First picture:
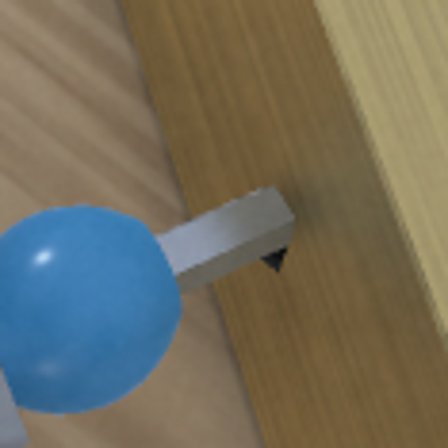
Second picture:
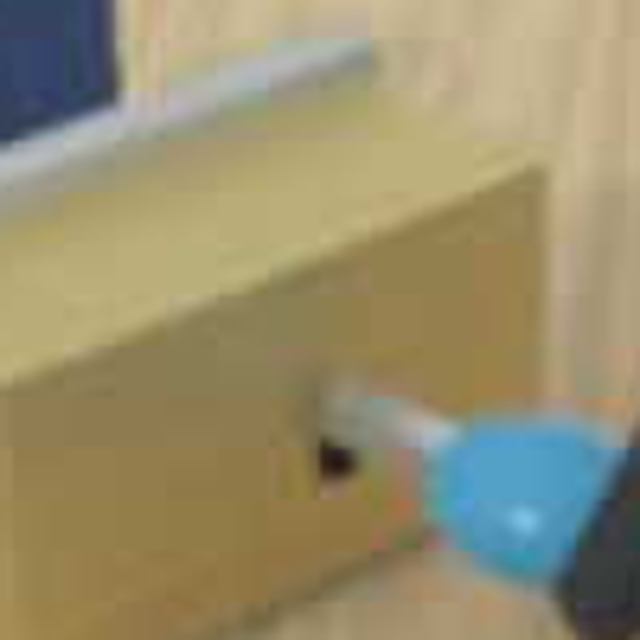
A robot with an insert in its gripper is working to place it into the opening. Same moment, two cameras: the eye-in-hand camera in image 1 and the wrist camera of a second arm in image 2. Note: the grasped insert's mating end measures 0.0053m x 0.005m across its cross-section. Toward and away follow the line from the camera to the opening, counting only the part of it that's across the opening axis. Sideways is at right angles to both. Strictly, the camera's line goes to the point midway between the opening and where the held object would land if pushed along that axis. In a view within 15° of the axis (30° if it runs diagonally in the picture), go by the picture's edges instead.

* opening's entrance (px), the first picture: (264, 232)
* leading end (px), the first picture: (277, 212)
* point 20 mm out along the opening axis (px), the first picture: (71, 290)
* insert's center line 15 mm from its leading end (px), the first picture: (131, 279)
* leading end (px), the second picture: (337, 406)
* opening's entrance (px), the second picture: (341, 448)
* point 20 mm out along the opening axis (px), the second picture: (516, 532)
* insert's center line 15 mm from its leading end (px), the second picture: (484, 476)
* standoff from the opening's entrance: 1 mm
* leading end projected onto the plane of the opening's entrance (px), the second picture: (327, 402)
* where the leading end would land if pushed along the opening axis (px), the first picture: (288, 208)

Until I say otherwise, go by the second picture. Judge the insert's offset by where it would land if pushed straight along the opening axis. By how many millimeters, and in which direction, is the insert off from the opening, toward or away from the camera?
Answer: 4 mm toward the camera

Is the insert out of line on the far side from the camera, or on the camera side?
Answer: On the camera side, 4 mm.

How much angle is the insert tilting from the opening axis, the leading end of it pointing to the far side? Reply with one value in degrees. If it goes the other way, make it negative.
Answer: -9

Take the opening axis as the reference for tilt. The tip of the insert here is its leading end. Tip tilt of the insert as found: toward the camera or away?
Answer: As found, the tip is tilted 9° toward the camera.

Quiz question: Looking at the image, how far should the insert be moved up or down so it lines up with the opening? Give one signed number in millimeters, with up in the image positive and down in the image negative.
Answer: -3 mm

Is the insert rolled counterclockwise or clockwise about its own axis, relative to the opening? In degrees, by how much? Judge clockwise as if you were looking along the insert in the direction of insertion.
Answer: 0°

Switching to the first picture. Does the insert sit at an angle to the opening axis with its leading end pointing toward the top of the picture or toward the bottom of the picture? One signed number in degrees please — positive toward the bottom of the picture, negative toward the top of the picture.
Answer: -7

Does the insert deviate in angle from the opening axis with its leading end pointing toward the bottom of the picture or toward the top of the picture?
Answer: up
